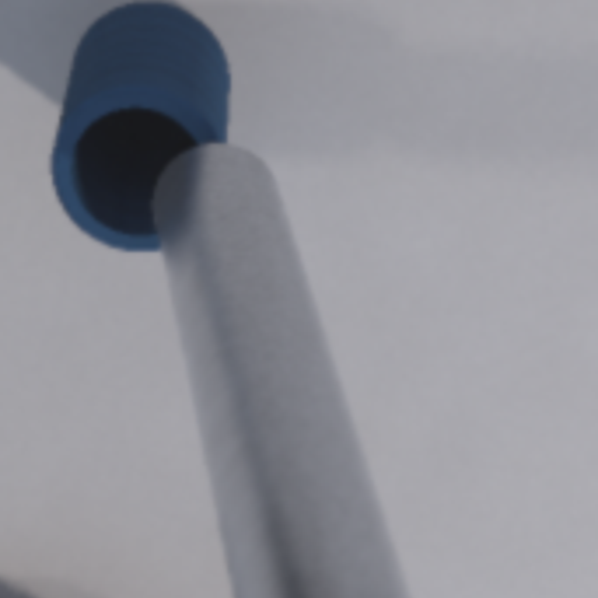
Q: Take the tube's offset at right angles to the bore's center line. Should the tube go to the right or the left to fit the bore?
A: It should go to the left.
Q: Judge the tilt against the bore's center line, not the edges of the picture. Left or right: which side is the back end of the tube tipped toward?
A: Right
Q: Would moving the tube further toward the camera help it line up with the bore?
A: Yes
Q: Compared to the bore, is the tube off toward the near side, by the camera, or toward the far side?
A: Toward the far side, 0.8 mm.
